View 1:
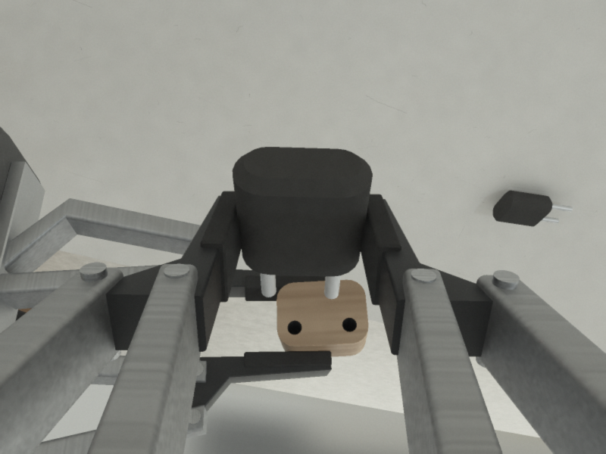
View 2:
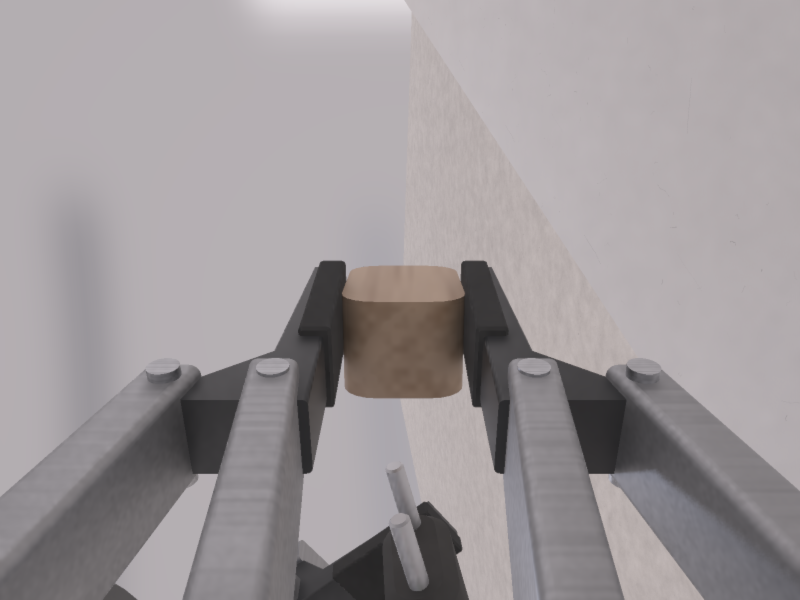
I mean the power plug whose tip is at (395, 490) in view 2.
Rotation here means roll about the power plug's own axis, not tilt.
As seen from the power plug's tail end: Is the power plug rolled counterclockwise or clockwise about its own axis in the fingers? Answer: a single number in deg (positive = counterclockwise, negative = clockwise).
-1
